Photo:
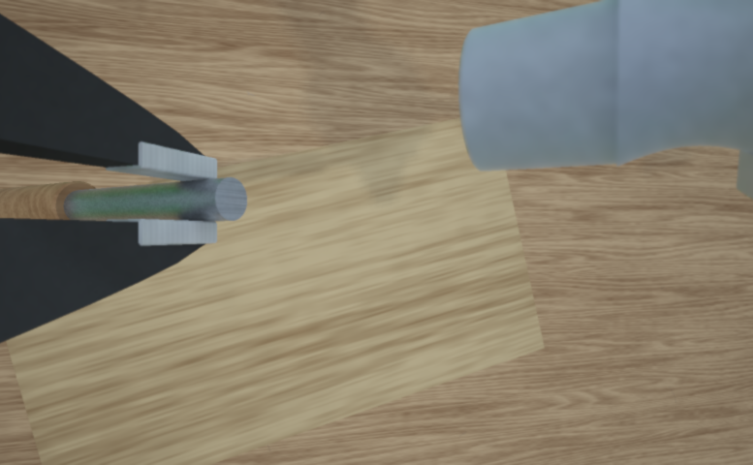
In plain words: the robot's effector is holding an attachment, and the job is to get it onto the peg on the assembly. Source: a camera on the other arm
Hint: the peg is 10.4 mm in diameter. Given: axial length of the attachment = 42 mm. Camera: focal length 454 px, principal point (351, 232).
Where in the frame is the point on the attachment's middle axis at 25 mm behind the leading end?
(723, 70)
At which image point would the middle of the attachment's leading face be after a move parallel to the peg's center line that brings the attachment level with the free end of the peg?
(160, 148)
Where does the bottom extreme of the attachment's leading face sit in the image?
(480, 171)
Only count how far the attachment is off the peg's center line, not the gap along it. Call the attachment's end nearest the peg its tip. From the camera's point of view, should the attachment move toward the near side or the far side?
Toward the far side.
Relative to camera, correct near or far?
Far
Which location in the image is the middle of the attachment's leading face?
(478, 102)
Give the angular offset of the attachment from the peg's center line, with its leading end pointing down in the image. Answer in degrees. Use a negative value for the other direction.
-1
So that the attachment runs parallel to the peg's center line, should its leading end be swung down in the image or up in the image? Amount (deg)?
down, 1°
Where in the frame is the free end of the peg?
(231, 199)
